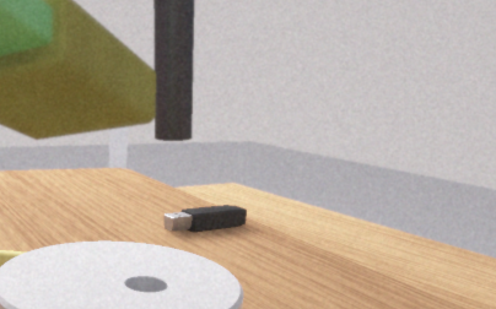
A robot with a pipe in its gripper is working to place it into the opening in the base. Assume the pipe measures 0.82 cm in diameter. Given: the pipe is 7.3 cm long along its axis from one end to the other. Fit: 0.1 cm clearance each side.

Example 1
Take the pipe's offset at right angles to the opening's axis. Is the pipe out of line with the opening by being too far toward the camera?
No

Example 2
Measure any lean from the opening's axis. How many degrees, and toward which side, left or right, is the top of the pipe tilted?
4 degrees, left

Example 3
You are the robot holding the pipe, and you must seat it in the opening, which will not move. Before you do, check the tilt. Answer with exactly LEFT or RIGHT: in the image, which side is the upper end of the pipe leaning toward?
LEFT

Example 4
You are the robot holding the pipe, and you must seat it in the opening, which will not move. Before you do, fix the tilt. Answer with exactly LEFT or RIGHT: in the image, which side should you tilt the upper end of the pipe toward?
RIGHT

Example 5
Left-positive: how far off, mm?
-3.8 mm
